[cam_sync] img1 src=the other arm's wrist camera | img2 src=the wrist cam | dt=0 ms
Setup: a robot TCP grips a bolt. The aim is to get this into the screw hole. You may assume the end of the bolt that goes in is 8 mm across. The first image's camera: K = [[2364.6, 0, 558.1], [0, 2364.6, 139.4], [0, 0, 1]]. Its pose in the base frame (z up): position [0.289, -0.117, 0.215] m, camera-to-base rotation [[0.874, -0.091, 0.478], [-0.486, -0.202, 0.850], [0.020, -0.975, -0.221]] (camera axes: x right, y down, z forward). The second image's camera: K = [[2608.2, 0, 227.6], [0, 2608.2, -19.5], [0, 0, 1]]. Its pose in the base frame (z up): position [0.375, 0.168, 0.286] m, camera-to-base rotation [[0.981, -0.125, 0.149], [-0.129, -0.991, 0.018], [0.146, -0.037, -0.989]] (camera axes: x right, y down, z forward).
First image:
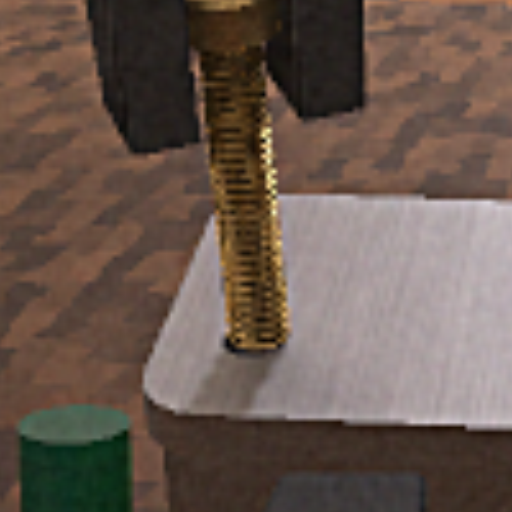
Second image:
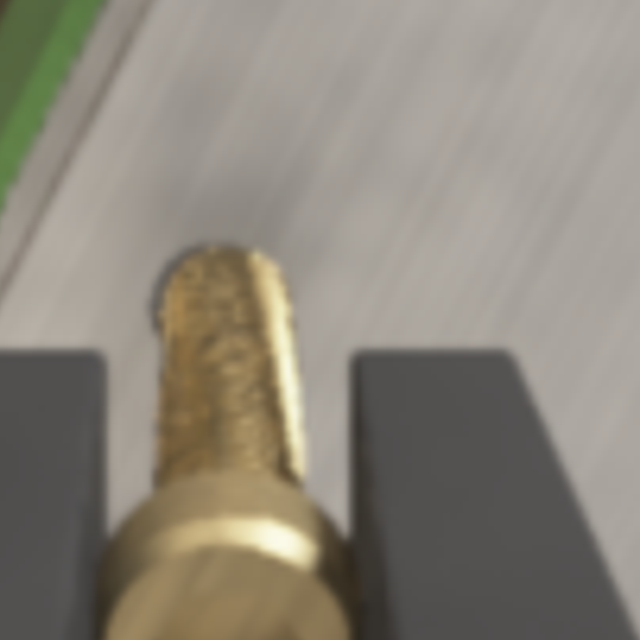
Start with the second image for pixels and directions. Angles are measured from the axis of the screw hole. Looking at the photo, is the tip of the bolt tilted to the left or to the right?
To the right.

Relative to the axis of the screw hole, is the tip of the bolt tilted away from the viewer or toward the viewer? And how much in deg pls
0.8° toward

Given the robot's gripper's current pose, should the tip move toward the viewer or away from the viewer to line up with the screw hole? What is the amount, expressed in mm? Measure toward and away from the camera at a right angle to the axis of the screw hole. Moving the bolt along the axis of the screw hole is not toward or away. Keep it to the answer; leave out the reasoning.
0.2 mm away
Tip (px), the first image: (259, 335)
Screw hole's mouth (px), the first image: (254, 339)
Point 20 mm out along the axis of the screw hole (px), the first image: (245, 199)
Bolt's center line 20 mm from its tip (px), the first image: (245, 197)
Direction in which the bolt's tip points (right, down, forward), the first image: [0.03, 0.88, 0.47]
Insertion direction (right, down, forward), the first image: [0.00, 0.90, 0.45]
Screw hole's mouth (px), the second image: (215, 306)
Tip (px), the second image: (228, 303)
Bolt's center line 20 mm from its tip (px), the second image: (228, 419)
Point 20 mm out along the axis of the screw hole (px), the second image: (228, 415)
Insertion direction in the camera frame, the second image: [-0.04, -0.18, 0.98]
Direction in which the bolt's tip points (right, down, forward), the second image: [0.00, -0.19, 0.98]
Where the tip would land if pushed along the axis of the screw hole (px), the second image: (227, 302)
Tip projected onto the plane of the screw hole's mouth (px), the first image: (259, 337)

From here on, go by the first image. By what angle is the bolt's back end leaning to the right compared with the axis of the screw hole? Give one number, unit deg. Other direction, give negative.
-2.0
